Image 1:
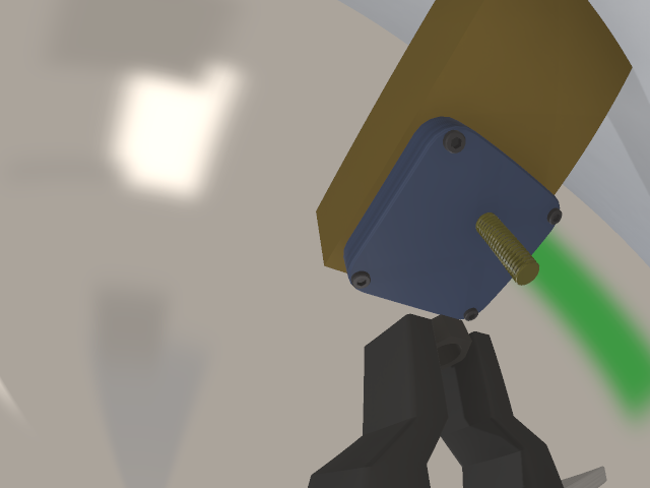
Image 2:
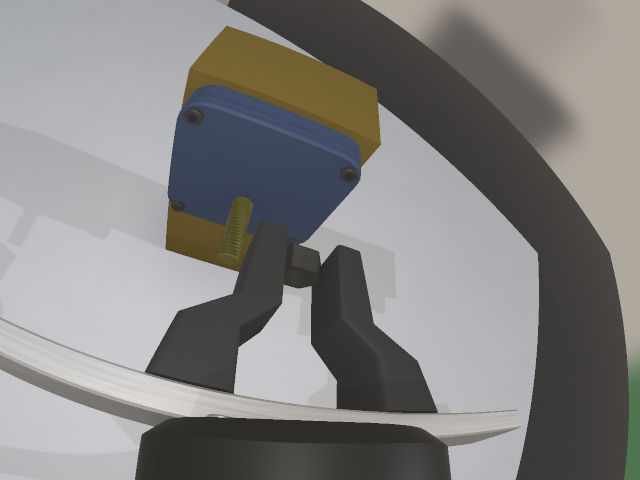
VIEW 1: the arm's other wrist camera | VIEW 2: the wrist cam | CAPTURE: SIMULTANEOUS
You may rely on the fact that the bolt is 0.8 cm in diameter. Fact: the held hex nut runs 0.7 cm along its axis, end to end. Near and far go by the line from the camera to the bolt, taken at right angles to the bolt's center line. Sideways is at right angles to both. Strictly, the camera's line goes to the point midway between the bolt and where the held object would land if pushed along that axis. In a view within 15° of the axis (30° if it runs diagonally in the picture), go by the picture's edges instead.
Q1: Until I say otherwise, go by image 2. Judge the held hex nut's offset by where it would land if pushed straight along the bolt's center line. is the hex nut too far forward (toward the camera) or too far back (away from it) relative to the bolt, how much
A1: too far forward, 19.3 mm

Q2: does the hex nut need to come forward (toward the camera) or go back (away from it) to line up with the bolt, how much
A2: back, 19.3 mm

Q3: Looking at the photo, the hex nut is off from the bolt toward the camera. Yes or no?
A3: Yes

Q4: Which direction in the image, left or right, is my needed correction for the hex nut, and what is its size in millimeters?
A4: Left, 21.2 mm
